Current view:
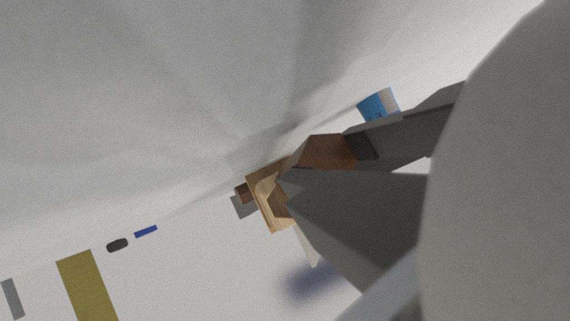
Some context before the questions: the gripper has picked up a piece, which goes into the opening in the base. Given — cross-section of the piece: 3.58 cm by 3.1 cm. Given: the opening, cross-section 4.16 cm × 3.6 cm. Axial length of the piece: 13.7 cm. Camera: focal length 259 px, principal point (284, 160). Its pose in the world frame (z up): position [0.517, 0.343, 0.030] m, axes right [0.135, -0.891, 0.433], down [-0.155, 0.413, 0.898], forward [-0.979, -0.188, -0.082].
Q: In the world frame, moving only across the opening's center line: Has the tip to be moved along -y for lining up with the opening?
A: No
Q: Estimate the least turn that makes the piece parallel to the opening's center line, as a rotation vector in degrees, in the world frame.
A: [0, 0, 0]
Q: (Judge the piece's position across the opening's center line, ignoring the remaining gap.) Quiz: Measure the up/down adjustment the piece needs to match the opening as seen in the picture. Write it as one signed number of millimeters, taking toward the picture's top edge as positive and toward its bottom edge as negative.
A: -22 mm
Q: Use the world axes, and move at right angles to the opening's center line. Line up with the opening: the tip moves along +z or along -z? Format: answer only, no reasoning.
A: +z
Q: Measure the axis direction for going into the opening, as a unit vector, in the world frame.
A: [-1.00, 0.00, 0.00]
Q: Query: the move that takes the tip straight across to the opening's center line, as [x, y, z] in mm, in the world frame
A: [0.0, 14.0, 18.2]
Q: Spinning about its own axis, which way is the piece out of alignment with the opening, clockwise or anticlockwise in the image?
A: It's out anticlockwise.
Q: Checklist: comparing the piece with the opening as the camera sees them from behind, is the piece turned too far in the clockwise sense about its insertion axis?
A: No
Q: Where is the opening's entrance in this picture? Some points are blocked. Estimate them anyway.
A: (285, 201)
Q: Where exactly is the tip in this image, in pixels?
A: (290, 180)
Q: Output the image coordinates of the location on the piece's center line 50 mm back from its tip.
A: (299, 175)
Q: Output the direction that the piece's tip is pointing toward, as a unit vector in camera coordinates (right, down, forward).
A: [-0.14, 0.15, 0.98]
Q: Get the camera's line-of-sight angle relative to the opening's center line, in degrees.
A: 8 deg
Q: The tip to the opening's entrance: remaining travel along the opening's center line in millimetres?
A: Hard to tell when looking along the axis: probably 0 to 22 mm. A look from the side would settle it.
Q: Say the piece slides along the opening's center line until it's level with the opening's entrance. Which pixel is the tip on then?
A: (289, 180)
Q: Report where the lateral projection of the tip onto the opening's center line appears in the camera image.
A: (286, 201)
